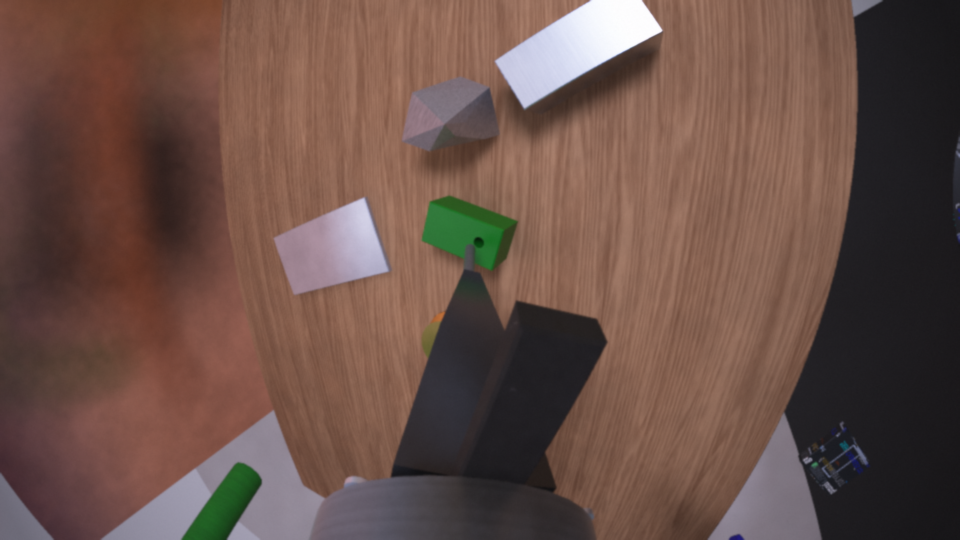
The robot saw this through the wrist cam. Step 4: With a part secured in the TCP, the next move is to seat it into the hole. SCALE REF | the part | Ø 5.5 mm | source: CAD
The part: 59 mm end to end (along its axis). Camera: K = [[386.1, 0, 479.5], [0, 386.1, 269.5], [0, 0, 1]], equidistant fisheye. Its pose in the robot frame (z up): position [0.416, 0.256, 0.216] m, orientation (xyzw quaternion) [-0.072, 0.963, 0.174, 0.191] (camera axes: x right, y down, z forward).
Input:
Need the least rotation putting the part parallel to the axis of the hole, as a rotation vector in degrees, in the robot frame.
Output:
[4, 23, 0]

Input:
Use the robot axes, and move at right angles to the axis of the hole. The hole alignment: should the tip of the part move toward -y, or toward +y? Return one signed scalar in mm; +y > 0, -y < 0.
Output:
-0.6

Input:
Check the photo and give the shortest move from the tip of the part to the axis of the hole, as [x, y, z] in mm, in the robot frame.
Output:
[-0.1, -0.6, 0.0]

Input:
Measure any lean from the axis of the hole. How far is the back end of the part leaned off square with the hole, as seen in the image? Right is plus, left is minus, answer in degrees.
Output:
23°

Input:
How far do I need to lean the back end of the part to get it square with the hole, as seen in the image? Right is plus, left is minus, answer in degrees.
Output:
-23°

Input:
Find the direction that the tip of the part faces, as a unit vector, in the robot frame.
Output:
[0.40, -0.07, -0.91]

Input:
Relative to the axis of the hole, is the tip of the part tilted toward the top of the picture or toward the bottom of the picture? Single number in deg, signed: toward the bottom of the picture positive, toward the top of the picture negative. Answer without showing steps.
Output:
-6

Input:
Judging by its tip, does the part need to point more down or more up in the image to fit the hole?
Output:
down

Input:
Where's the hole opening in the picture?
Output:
[478, 242]

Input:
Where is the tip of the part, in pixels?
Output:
[470, 248]

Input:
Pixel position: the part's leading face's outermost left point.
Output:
[465, 248]

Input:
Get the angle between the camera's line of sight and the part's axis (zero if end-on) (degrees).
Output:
22

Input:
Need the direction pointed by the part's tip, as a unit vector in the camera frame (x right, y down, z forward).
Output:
[0.00, -0.43, 0.90]

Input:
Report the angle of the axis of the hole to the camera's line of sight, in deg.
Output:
28

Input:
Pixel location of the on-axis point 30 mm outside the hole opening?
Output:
[454, 257]

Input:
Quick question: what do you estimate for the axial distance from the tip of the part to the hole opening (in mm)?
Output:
11.1

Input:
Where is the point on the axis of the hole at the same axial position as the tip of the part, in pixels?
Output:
[470, 247]

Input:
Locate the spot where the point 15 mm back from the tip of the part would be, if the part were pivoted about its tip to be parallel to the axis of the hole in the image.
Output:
[457, 256]

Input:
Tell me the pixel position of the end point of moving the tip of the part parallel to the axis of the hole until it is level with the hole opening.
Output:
[478, 243]
